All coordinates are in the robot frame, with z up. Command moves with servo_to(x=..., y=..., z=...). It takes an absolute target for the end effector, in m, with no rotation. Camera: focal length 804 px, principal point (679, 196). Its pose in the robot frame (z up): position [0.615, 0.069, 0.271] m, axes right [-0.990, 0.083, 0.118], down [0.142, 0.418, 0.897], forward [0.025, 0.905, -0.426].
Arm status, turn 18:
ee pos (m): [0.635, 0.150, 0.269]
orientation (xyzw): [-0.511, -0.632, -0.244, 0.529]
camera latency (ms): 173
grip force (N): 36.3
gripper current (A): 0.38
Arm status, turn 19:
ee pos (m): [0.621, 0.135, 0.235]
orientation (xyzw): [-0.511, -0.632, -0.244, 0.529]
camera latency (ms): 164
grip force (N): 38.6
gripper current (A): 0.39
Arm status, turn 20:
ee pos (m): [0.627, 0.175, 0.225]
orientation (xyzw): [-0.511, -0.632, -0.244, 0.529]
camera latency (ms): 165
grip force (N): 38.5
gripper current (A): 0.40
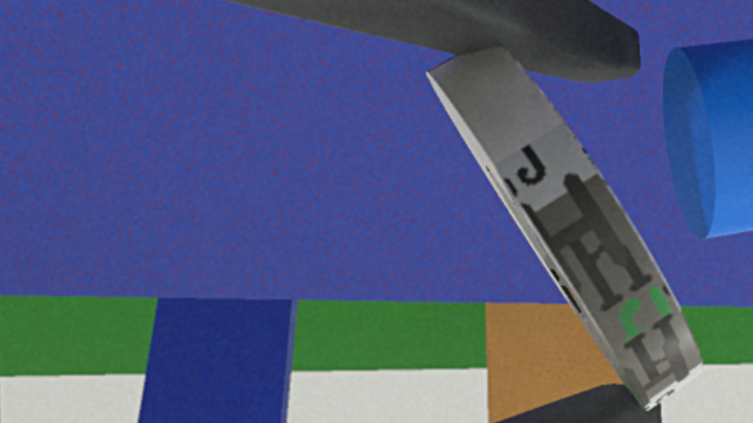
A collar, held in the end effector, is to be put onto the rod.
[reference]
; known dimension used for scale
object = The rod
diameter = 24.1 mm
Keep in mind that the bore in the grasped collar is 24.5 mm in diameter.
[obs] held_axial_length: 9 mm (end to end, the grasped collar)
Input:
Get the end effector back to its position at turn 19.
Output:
servo_to(x=0.621, y=0.135, z=0.235)
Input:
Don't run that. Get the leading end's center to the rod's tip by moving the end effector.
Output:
servo_to(x=0.613, y=0.166, z=0.222)
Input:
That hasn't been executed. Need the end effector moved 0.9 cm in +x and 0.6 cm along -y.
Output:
servo_to(x=0.636, y=0.169, z=0.225)
